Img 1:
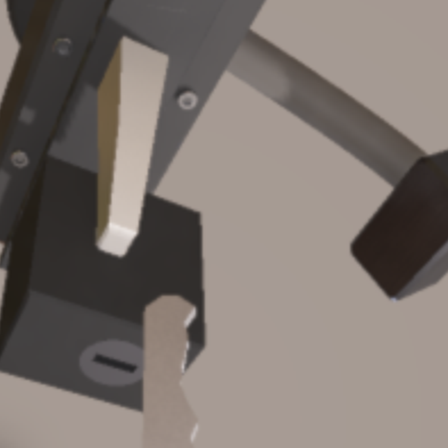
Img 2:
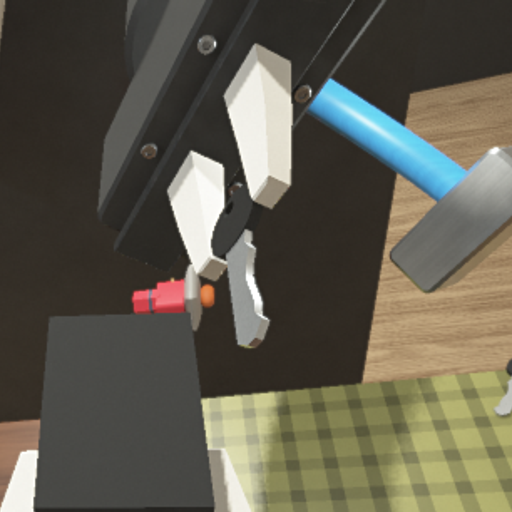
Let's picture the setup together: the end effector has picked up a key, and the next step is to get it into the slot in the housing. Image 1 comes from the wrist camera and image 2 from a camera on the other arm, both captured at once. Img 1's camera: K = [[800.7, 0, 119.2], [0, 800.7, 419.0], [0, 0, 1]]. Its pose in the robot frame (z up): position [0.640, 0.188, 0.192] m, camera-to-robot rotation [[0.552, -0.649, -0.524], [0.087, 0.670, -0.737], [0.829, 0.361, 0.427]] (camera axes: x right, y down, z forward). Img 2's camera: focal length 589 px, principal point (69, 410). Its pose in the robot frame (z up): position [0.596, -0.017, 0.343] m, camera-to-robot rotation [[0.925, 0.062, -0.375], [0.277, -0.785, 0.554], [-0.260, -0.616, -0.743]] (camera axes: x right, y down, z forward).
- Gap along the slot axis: 6 mm
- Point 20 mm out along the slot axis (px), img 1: (110, 445)
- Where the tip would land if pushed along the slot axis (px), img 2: (259, 364)
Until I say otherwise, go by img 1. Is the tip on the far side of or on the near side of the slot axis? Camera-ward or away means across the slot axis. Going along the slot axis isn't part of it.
Near side
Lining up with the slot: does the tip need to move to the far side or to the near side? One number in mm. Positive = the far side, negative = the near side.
25
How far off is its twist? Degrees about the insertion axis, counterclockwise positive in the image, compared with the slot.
+27
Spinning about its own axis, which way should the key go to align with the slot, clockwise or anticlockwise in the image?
It should go clockwise.
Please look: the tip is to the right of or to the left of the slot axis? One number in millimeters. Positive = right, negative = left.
10
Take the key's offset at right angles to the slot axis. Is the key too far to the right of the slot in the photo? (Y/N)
Y
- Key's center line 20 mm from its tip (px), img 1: (170, 387)
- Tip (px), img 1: (170, 299)
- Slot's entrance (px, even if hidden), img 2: (124, 365)
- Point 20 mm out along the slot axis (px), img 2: (122, 299)
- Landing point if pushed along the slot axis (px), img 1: (170, 274)
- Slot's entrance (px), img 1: (114, 363)
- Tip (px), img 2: (255, 342)
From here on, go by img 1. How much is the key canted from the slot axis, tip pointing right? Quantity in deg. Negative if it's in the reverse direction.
0
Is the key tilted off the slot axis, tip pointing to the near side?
No
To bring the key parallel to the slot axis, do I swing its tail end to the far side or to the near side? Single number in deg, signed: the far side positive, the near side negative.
3
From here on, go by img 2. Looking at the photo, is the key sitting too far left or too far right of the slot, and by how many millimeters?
Too far right, 27 mm
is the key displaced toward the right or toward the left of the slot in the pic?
toward the right
